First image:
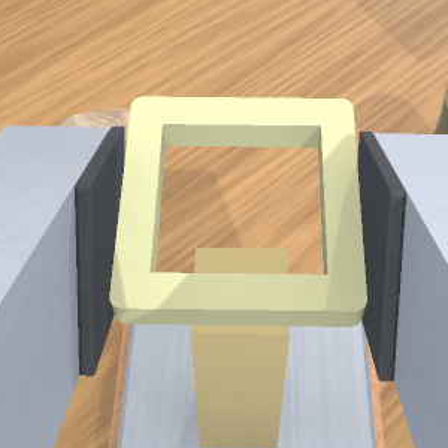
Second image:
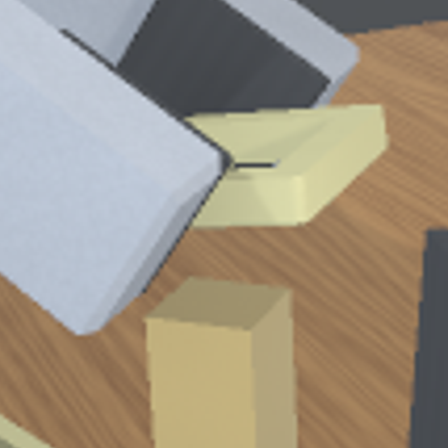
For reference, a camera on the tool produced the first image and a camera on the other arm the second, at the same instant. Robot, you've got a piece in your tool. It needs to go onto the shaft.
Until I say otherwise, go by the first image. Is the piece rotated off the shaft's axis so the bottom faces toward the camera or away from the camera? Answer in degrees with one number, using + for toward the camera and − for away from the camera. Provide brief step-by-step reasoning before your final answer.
If it were straight, the piece would be seen about 34° from end-on
It's seen about 27° from end-on
Its top leans 34 - 27 = 7° toward the camera, so its bottom points away from the camera
So: -7
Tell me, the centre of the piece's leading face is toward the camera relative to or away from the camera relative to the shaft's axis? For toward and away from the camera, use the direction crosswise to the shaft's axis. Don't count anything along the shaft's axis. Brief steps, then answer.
The first image: bottom at (240, 215), shaft at (240, 289)
The second image: bottom at (232, 188), shaft at (218, 302)
Let g be the gap along the axis, d the offset away from the first image's camera, and s the offset to the right in the first image
s ≈ -0.2 mm
In the first image it looks 8.3 mm out along the axis: 0.49 g + 0.87 d = 8.3
In the second image it looks 11.8 mm out along the axis: 0.92 g - 0.15 d - 0.35 s = 11.8
Solving: g = 13.1 mm, d = 2.2 mm
So: away
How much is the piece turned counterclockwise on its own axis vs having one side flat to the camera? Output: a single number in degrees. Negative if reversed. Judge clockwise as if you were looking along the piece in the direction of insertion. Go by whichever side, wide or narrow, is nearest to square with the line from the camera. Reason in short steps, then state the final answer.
Across its bottom, its midline runs from (126, 213) to (355, 216)
Square to the camera, that would run from (126, 216) to (354, 213)
So it's rolled about 2° clockwise
So: -2
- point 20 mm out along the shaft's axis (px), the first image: (242, 195)
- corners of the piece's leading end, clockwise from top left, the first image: (136, 118), (348, 121), (362, 328), (114, 325)
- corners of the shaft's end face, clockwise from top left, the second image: (145, 316), (189, 276), (290, 288), (250, 330)
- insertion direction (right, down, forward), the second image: [0.09, 0.95, 0.30]
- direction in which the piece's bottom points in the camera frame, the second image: [0.19, 0.96, 0.22]
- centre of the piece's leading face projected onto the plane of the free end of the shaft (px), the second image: (238, 304)
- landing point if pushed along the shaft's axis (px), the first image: (239, 274)
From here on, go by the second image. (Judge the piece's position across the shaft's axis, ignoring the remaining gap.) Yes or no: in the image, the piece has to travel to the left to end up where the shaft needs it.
Yes
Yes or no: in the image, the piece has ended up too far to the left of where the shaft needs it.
No
